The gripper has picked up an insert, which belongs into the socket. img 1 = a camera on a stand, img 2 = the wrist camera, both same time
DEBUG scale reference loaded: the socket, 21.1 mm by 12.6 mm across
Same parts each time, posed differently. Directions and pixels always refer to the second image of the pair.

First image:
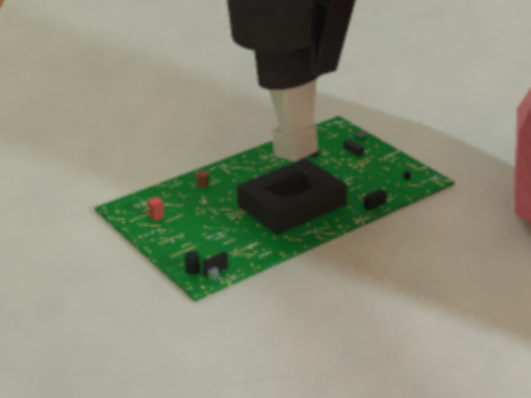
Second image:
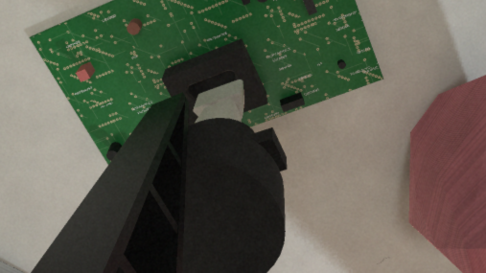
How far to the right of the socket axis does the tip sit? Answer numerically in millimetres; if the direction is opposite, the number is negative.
4.0
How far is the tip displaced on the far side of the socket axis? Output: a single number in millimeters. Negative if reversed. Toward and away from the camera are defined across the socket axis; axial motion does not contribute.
-4.6
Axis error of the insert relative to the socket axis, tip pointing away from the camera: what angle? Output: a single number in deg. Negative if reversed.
0.4

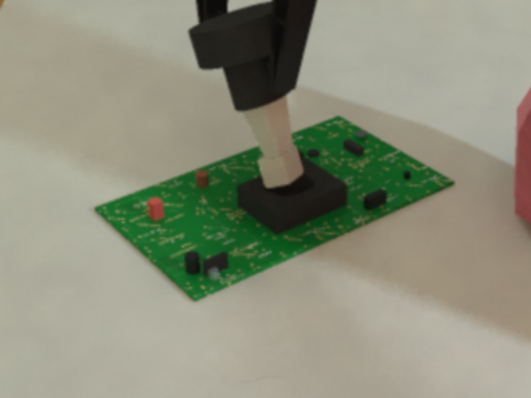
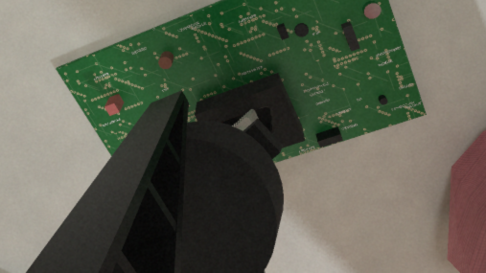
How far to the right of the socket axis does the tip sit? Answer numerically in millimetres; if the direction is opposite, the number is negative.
-2.0
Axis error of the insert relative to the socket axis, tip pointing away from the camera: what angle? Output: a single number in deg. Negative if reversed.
16.7

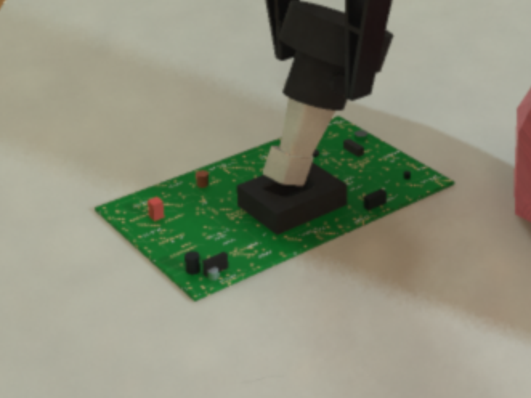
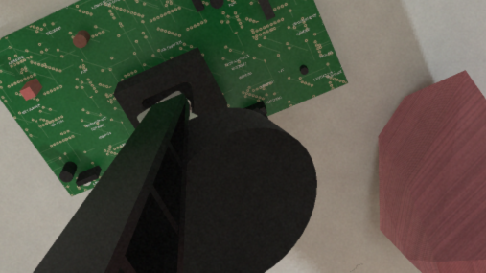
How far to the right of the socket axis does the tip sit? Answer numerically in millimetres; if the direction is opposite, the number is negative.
-2.5
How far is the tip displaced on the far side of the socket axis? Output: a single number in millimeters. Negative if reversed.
1.9
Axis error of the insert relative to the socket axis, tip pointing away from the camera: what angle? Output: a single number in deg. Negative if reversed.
13.5
